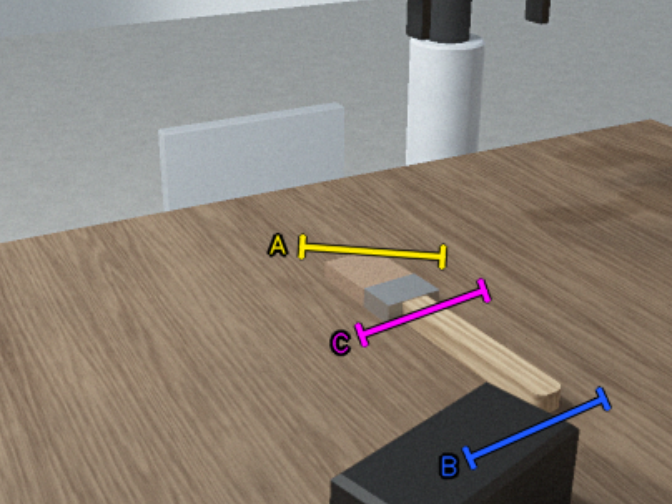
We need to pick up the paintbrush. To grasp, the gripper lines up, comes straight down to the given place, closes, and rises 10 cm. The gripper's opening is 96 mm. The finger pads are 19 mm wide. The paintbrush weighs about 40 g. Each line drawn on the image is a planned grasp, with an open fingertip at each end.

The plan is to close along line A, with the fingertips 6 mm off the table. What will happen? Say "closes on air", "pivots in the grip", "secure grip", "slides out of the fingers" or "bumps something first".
slides out of the fingers
